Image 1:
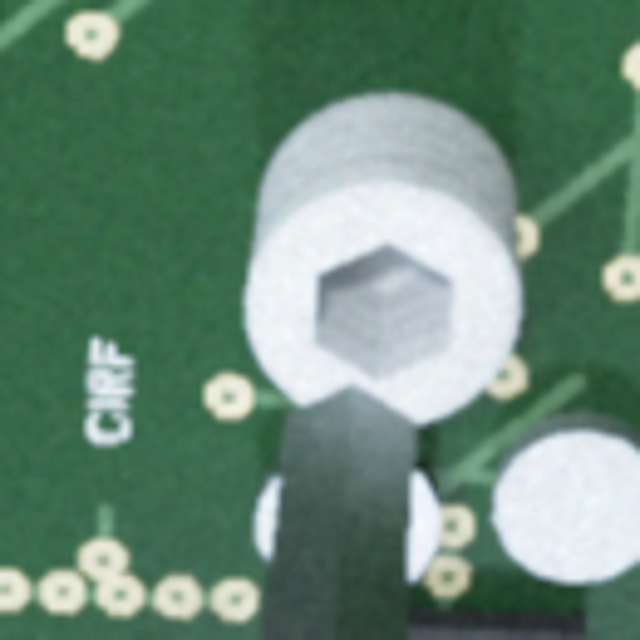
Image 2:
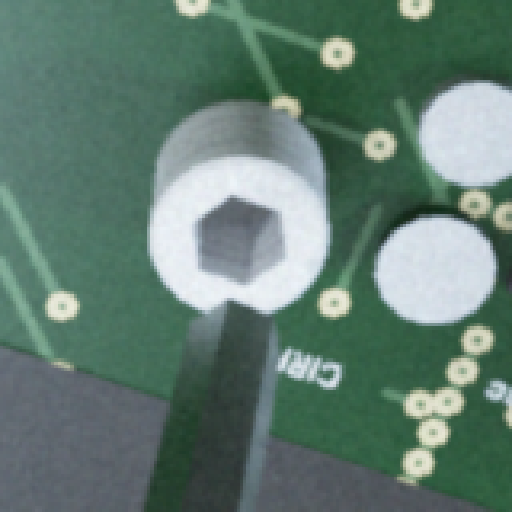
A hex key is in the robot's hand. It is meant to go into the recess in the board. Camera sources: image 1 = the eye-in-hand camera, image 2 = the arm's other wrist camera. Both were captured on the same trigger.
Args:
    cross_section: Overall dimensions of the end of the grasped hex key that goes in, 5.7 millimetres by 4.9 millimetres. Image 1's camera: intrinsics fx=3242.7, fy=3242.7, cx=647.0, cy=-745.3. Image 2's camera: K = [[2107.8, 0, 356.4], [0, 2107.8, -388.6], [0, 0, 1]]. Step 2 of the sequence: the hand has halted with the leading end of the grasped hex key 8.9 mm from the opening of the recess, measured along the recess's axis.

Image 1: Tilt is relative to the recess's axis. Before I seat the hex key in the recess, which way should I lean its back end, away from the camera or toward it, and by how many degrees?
Away from the camera, by 6 degrees.

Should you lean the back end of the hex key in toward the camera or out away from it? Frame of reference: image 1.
away

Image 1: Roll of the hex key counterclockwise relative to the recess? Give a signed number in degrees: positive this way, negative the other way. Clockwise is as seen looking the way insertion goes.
0

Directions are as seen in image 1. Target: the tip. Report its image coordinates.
(348, 447)

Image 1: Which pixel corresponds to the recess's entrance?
(383, 312)

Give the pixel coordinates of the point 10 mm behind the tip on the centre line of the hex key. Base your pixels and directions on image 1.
(337, 588)

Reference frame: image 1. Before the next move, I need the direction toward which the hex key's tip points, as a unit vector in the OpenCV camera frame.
[-0.05, -0.13, 0.99]

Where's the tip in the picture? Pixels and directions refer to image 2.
(236, 338)

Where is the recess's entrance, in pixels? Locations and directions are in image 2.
(239, 240)

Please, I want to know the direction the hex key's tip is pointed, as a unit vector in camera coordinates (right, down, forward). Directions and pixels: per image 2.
[0.06, -0.20, 0.98]

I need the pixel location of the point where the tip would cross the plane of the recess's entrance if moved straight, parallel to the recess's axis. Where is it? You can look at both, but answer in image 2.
(237, 256)

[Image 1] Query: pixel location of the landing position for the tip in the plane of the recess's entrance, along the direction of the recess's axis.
(357, 317)
